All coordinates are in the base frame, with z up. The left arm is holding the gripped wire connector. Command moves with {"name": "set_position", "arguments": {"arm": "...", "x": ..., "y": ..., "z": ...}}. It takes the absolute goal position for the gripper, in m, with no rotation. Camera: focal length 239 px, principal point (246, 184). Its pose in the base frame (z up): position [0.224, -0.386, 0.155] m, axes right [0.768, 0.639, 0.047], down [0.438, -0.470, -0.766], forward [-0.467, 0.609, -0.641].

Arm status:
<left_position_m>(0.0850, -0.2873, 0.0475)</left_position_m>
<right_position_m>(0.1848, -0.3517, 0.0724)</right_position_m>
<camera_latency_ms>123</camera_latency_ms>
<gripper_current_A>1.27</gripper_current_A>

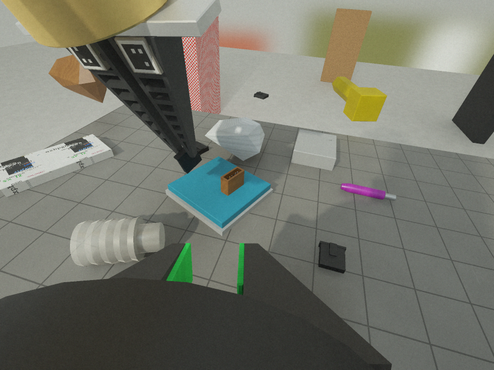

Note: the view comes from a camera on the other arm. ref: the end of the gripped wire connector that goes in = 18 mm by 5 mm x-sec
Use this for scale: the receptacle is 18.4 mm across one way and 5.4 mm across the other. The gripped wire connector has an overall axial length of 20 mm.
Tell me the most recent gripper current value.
1.27 A
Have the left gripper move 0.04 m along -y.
{"name": "set_position", "arguments": {"arm": "left", "x": 0.0850, "y": -0.3273, "z": 0.0475}}
